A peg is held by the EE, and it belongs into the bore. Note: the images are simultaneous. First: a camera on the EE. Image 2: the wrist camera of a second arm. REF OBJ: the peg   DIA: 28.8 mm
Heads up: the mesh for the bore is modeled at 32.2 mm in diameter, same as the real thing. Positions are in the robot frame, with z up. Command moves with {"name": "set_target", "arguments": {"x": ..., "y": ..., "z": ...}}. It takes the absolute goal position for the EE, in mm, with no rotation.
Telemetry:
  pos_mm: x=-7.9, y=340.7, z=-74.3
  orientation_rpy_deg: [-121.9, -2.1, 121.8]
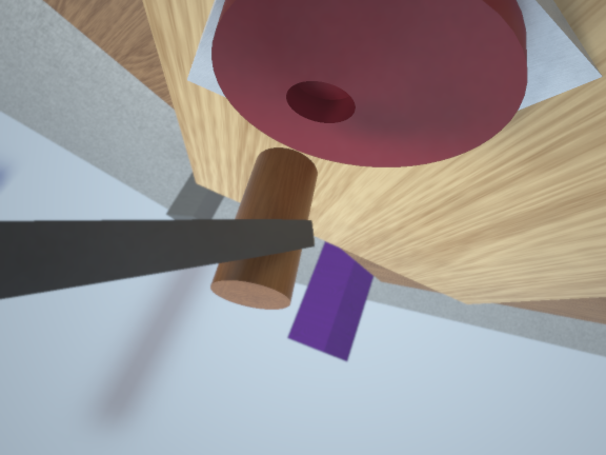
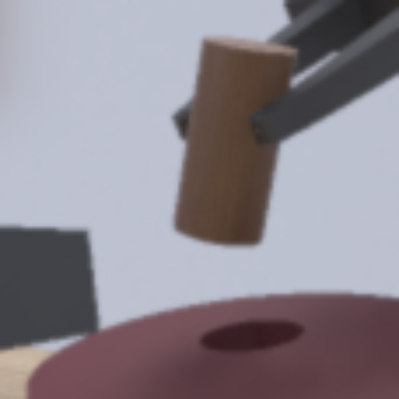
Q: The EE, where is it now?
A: x=-7.9, y=340.7, z=-74.3

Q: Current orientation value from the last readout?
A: [-121.9, -2.1, 121.8]
